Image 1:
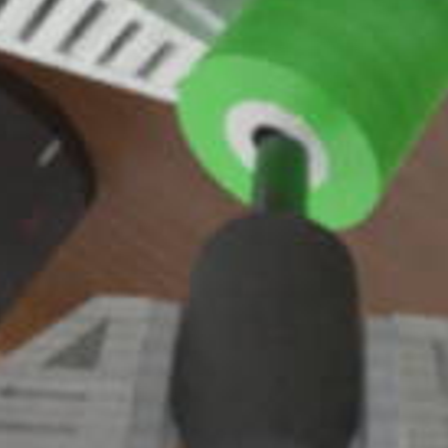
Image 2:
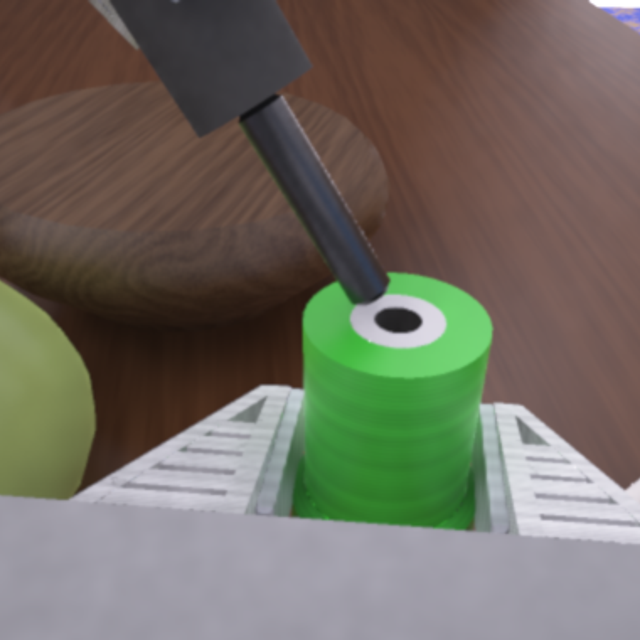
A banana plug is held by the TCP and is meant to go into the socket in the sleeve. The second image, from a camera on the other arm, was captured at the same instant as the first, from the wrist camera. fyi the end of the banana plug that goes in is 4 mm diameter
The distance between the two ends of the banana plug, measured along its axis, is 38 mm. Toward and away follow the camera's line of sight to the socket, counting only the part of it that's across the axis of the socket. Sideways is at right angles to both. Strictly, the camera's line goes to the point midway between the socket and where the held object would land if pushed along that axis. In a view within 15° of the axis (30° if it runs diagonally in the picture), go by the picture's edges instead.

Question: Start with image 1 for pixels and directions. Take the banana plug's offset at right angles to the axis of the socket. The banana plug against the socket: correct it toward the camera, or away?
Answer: away
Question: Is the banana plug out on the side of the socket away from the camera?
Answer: No
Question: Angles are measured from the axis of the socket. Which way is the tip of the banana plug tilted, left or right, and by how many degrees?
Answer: Left, 13 degrees
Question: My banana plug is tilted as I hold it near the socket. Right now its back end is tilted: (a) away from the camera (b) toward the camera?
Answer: b
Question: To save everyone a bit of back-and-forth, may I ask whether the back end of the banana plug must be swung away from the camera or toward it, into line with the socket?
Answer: Away
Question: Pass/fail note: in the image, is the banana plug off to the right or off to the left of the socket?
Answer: Off to the right
